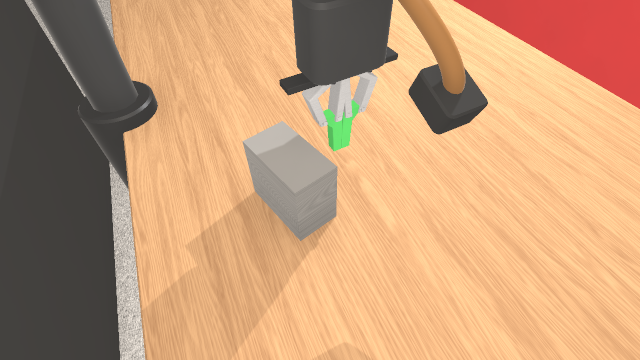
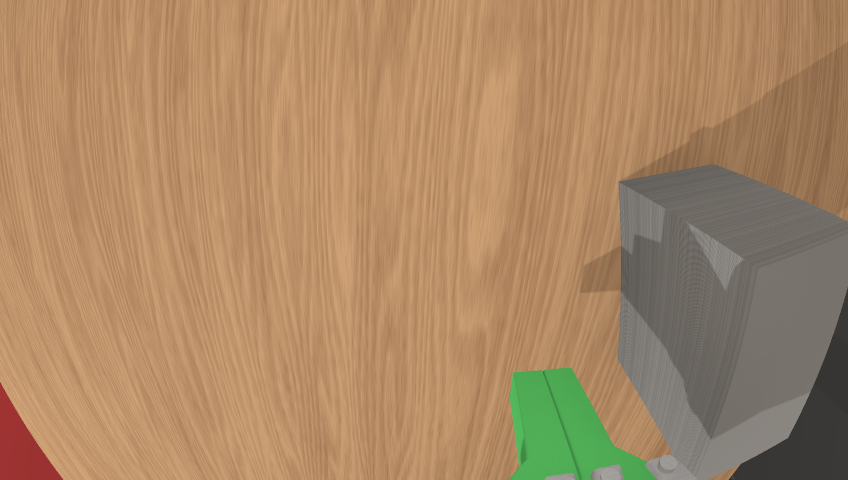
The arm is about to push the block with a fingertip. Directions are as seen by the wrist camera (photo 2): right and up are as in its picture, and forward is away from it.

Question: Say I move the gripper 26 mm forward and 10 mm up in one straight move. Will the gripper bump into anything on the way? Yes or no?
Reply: No

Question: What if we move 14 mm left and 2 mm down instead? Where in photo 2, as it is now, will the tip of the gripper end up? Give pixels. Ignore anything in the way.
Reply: [495, 393]

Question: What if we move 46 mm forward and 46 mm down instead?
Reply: [503, 443]

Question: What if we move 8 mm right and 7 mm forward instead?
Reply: [558, 373]

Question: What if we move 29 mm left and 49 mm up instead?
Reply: [444, 218]

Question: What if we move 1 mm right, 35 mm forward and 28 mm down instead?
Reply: [513, 418]

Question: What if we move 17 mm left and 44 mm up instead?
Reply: [488, 237]

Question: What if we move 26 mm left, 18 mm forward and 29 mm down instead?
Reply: [449, 443]

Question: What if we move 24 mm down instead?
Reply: [534, 451]
